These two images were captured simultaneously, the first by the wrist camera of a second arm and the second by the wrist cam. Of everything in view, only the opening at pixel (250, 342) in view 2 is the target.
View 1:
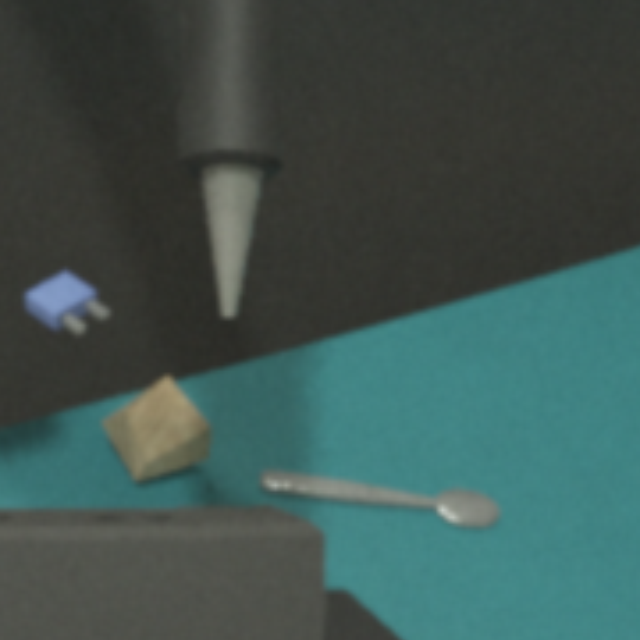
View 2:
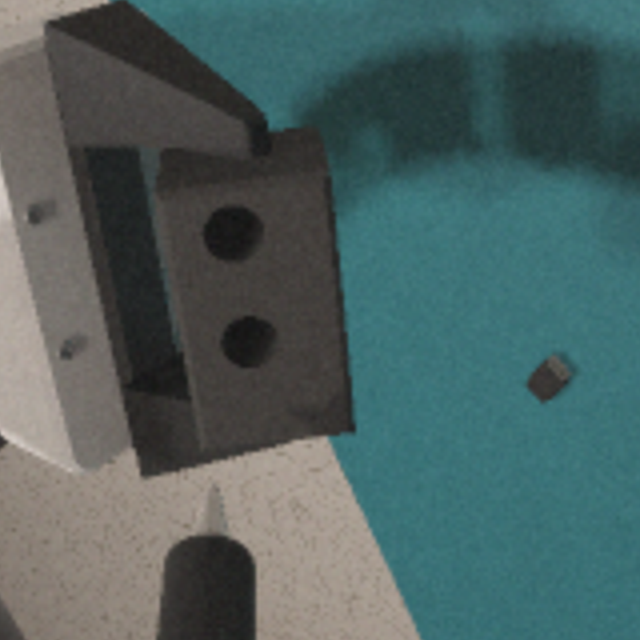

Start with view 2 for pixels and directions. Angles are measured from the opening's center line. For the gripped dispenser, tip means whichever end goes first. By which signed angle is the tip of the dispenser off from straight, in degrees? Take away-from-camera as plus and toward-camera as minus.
-3°
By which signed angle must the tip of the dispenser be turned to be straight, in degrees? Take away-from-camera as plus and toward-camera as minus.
+3°
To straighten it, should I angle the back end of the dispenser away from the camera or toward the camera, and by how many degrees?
Toward the camera, 3 degrees
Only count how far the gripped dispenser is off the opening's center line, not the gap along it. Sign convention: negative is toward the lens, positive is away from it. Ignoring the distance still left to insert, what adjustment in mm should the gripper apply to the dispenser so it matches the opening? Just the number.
-14
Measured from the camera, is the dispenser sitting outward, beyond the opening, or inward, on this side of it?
Outward
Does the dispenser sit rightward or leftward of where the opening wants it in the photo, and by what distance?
Leftward, 6 mm
